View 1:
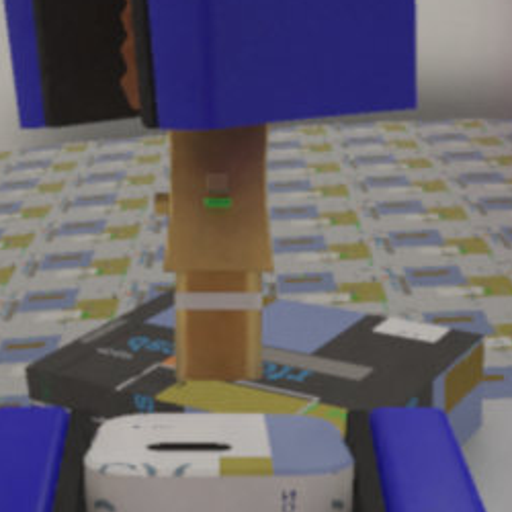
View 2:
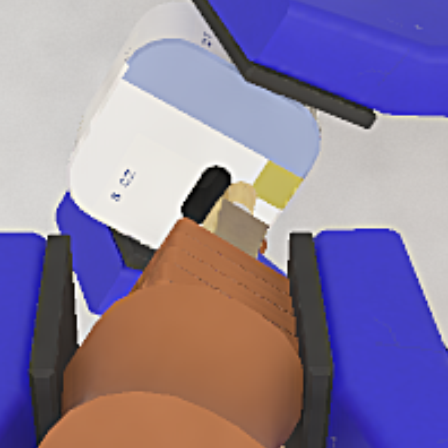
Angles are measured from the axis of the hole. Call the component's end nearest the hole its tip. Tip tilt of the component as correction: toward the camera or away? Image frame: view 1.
As correction, the tip should be tilted 6° away from the camera.
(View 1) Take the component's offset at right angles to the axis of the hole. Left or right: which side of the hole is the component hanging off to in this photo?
right
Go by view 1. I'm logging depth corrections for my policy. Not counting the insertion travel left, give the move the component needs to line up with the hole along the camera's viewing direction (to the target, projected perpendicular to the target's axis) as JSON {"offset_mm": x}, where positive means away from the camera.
{"offset_mm": 2.0}
